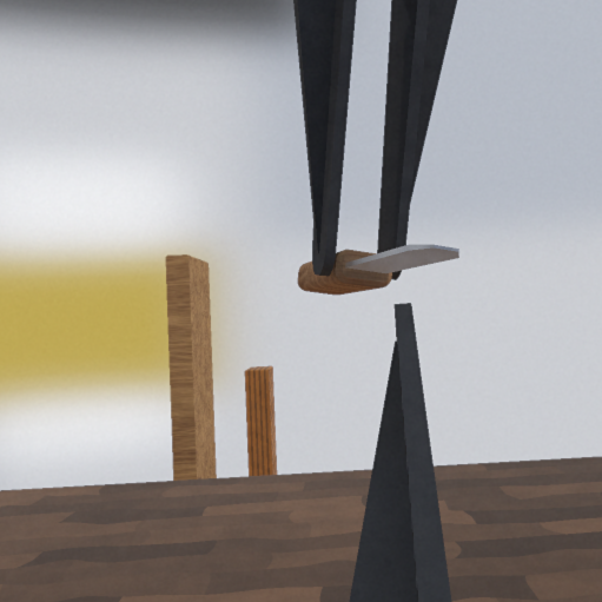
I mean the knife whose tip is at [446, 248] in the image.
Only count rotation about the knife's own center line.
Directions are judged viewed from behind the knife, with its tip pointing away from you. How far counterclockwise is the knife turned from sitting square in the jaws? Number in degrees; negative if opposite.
4
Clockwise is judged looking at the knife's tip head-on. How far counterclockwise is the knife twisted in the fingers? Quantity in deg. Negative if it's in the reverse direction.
-4
